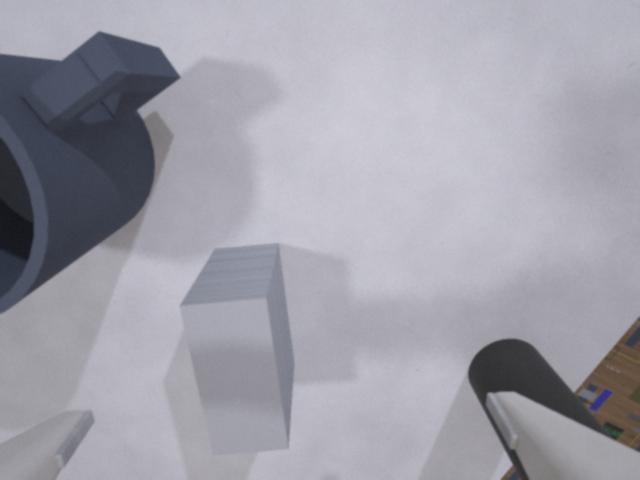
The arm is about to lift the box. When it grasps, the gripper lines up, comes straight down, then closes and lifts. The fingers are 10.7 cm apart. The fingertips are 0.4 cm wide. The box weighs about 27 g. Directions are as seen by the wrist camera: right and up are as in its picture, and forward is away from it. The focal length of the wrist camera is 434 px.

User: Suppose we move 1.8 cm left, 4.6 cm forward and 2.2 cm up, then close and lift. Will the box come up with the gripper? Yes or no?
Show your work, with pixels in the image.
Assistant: Open fingertips: (108, 307) and (391, 295)
Their height above the table: 4.1 cm
Way in: clear.
The fingers overlap it by 1.5 cm from their tips.
Width at the pads: 2.9 cm
Once gripped, the pads press on it head-on.
Weight: about 27 g
Center of mass: (248, 340), 2.5 cm horizontally from the middle of where it's gripped
The pads can hold that.
Answer: Yes

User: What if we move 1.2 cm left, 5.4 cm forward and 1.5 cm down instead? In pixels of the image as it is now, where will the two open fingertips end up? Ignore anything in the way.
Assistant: (133, 397) and (403, 386)

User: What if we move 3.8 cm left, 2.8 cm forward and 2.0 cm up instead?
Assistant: (26, 321) and (343, 308)

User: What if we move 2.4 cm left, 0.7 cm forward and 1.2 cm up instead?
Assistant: (24, 364) and (394, 349)
